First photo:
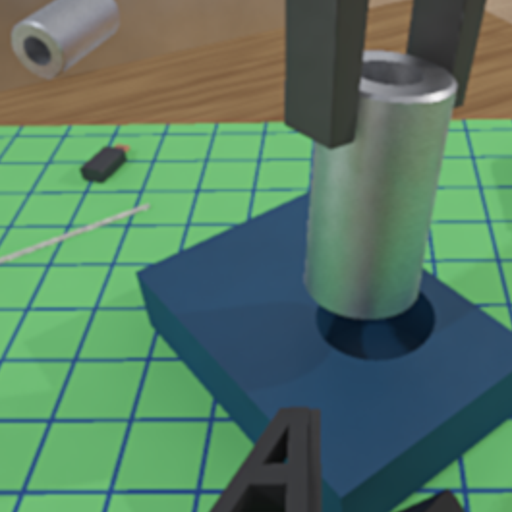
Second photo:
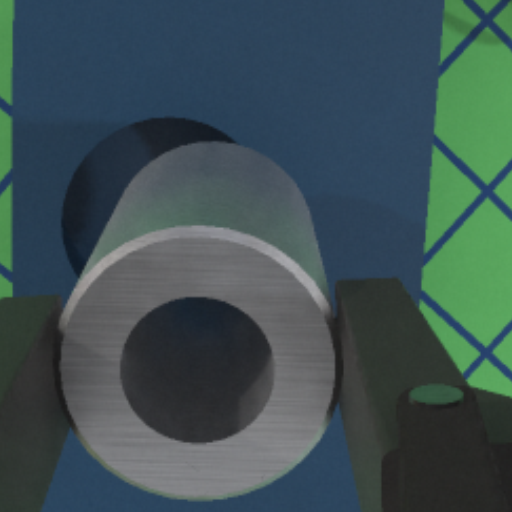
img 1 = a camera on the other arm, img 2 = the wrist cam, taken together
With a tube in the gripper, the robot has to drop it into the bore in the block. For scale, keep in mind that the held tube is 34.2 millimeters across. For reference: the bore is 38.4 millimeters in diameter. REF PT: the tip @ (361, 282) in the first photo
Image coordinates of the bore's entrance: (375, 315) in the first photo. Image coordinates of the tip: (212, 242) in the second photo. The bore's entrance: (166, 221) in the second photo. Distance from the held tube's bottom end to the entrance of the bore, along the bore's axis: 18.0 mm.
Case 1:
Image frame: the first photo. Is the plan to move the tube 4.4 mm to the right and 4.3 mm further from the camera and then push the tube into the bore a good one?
Not yet. Swing the tube's rear end 6° to the left and 6° nearer to the camera, pivoting on its tip. Then make that move, and slide it straight in.
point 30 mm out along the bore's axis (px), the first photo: (376, 242)
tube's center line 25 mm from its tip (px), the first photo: (370, 210)
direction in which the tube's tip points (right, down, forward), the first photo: [-0.09, 0.82, 0.57]
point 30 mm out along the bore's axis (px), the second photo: (183, 261)
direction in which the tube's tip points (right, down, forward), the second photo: [-0.10, -0.36, 0.93]
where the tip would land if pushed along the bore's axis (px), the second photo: (200, 219)
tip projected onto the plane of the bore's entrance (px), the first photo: (361, 325)
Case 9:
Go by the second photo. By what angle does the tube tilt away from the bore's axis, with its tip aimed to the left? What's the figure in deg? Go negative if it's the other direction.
-9
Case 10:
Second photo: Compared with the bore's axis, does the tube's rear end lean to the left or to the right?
left
